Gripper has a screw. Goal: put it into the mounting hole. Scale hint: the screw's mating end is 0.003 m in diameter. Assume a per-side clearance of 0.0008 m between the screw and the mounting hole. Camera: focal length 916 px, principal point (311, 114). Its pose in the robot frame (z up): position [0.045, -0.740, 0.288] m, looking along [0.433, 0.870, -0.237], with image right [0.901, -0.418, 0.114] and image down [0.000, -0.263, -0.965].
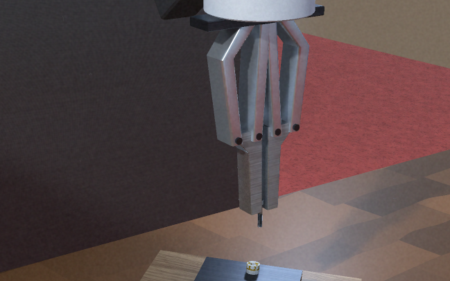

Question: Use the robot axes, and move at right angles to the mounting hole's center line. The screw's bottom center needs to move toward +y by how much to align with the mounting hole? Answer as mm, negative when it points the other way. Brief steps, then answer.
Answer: Move to the right ≈ -1.6 mm, along [0.91, -0.40, 0.00]
Move away from the viewer ≈ -3.9 mm, along [0.40, 0.91, 0.00]
y: -1.6 × -0.4 + -3.9 × 0.91 = -2.9 mm
Answer: -2.9
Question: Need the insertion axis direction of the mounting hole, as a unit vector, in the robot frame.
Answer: [0.00, 0.00, -1.00]
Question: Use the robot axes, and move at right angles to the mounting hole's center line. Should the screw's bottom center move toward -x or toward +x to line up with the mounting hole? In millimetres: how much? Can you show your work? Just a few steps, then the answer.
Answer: Move to the right ≈ -1.6 mm, along [0.91, -0.40, 0.00]
Move away from the viewer ≈ -3.9 mm, along [0.40, 0.91, 0.00]
x: -1.6 × 0.91 + -3.9 × 0.4 = -3.0 mm
Answer: 3.0 mm -x
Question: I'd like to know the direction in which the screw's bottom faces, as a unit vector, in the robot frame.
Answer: [0.11, 0.02, -0.99]
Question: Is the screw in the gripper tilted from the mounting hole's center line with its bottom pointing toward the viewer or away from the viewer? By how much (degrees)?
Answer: Unclear from this view: probably between 22° toward and 18° away. I'd look again from closer, or from another side.
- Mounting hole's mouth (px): (253, 263)
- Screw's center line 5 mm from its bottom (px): (259, 219)
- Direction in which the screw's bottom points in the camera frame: [-0.02, 0.95, 0.30]
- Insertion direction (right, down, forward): [-0.11, 0.96, 0.24]
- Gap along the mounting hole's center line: 24.6 mm
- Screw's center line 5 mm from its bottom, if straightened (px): (260, 219)
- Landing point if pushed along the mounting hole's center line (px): (256, 261)
